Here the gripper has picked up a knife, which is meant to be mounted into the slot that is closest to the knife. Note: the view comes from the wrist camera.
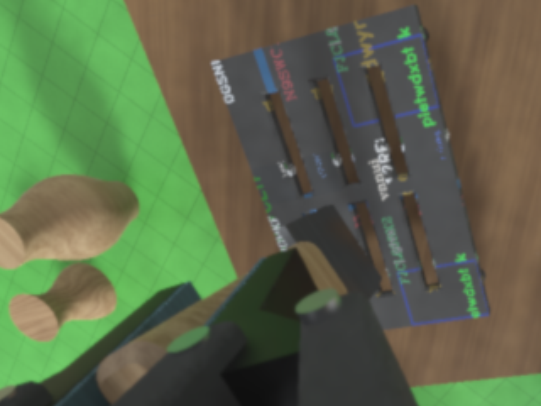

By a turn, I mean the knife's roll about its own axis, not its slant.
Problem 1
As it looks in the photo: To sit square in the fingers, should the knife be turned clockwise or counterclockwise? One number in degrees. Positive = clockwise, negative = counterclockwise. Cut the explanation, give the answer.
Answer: 13

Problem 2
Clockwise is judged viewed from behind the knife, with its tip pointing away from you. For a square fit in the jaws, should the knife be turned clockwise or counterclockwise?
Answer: Clockwise

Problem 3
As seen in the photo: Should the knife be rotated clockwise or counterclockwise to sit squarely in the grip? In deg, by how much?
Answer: Clockwise, 13°

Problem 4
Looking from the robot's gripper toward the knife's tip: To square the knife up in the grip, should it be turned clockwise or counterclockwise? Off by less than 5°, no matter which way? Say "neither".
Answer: Clockwise
